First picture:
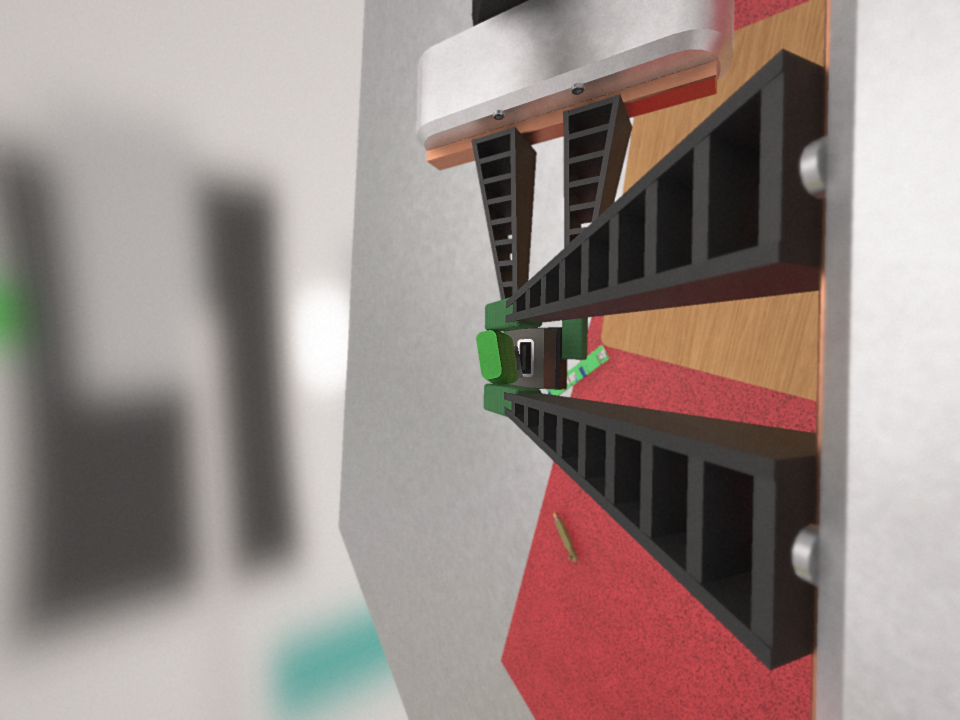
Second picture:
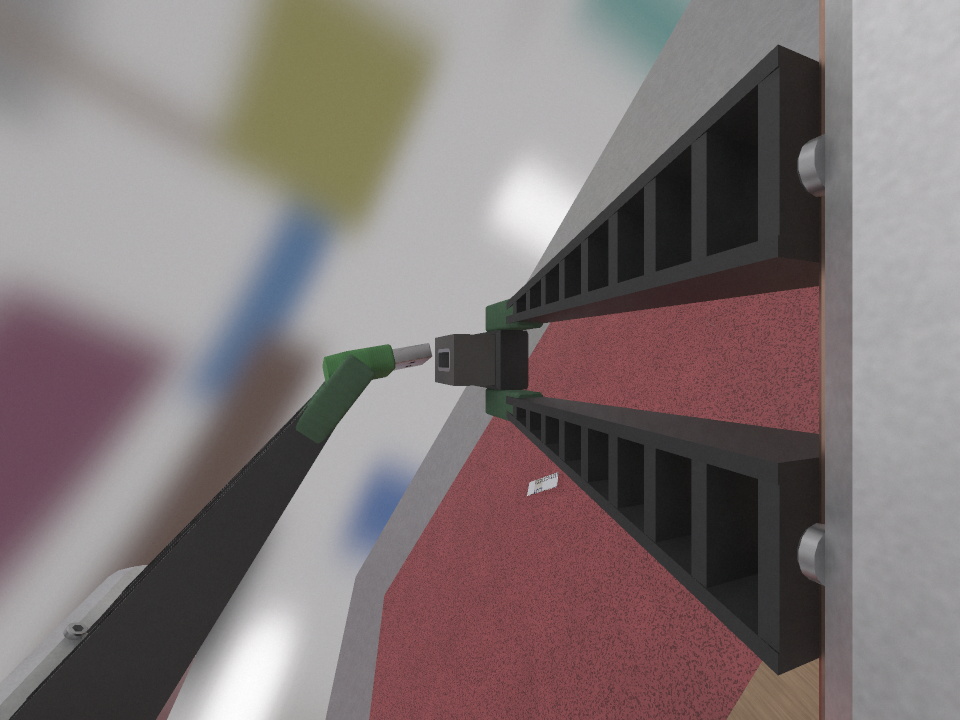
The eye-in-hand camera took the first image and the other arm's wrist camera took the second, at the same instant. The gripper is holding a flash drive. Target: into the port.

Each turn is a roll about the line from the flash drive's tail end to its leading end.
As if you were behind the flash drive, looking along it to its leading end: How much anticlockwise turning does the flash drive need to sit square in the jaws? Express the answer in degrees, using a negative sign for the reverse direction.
-12
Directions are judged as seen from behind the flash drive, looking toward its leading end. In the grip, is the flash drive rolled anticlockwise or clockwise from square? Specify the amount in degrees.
anticlockwise, 12°
